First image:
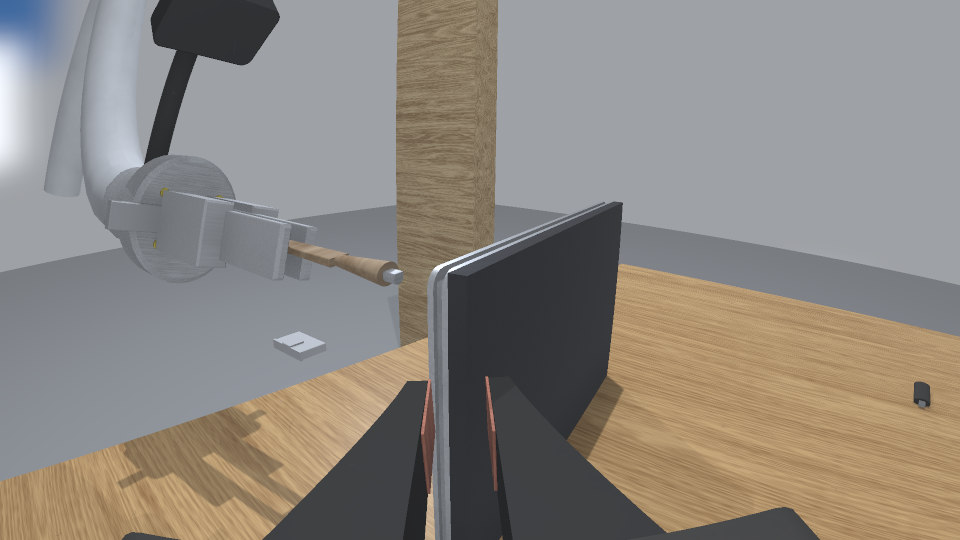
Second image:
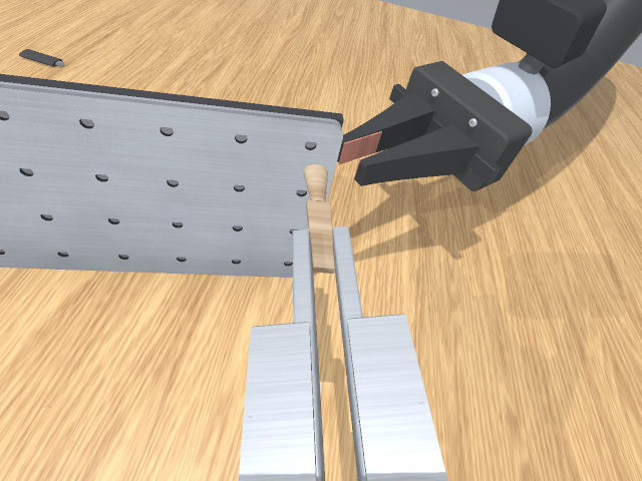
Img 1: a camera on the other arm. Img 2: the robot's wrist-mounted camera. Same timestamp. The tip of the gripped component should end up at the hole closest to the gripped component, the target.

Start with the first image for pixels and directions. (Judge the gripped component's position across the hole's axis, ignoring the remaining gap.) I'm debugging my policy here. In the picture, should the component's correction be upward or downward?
Downward

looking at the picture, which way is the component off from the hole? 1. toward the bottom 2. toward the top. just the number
2

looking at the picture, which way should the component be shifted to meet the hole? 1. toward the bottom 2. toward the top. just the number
1

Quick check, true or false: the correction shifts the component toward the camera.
False

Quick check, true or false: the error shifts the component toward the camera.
True

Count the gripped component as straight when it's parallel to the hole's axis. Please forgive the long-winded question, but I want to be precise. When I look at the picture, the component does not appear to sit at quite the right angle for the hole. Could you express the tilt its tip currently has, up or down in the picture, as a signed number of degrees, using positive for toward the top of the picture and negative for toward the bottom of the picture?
-5°
